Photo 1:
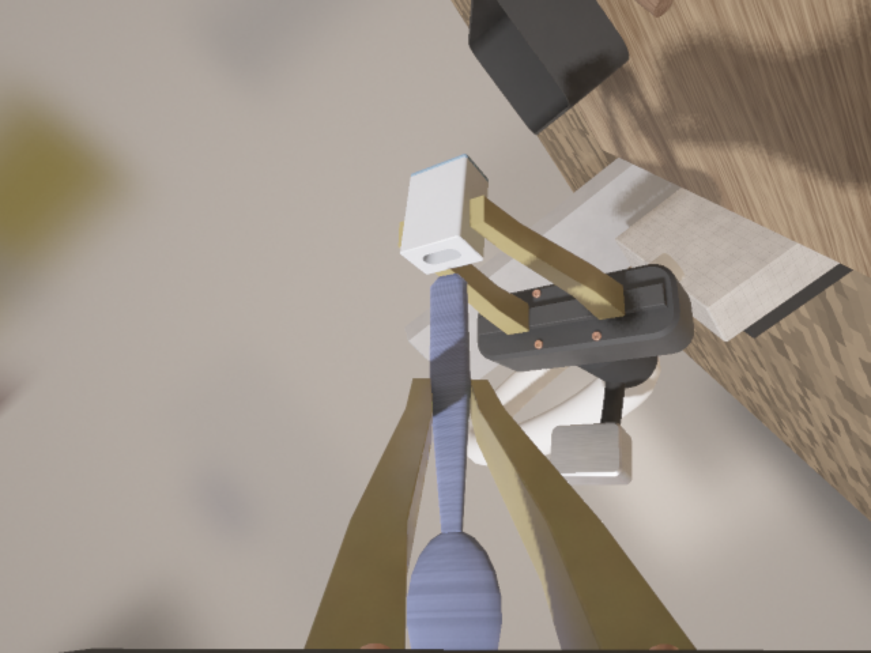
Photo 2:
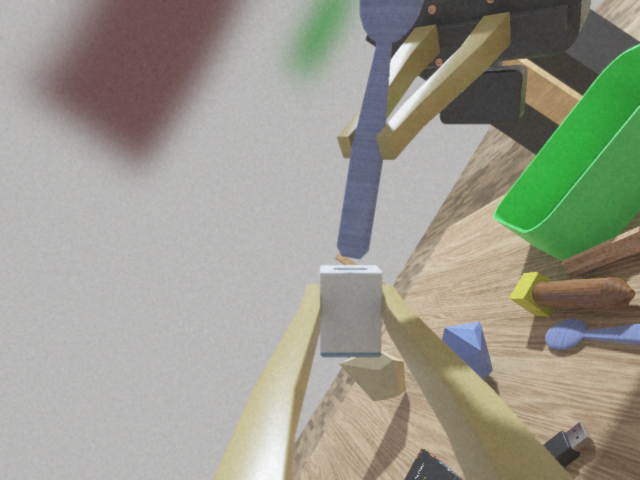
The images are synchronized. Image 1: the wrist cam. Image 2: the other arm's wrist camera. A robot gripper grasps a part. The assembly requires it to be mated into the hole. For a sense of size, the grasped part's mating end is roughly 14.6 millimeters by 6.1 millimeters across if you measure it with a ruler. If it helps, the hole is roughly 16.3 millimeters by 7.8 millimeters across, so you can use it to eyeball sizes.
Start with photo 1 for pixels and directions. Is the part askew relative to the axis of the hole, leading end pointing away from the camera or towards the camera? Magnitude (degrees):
8 degrees away
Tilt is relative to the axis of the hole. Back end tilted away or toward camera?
toward
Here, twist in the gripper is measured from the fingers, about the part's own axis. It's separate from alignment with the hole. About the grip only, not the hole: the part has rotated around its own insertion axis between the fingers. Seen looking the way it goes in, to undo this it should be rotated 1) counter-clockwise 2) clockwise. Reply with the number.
2
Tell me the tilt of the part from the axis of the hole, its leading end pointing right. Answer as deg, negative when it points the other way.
-5
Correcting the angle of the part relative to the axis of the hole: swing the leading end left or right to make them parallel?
Right
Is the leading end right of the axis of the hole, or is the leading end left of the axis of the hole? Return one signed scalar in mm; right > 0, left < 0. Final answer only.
+4
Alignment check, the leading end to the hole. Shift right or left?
Left
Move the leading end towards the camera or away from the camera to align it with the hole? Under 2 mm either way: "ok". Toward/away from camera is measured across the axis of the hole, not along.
Towards
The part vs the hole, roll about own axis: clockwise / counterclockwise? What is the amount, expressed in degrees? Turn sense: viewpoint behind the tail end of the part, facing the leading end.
16 degrees clockwise
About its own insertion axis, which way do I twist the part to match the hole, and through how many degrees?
Counterclockwise, through 16 degrees.
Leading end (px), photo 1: (448, 277)
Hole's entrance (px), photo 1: (441, 256)
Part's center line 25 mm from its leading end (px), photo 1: (449, 333)
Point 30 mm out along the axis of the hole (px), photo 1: (434, 328)
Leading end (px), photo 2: (351, 257)
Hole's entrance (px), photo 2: (350, 268)
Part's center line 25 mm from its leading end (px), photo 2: (359, 201)
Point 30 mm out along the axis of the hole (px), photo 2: (350, 202)
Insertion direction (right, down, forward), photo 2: [0.00, 0.99, 0.10]
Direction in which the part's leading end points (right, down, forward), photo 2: [-0.15, 0.99, 0.04]
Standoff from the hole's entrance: 6 mm
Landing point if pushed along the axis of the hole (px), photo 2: (351, 271)
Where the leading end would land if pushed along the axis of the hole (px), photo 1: (449, 264)
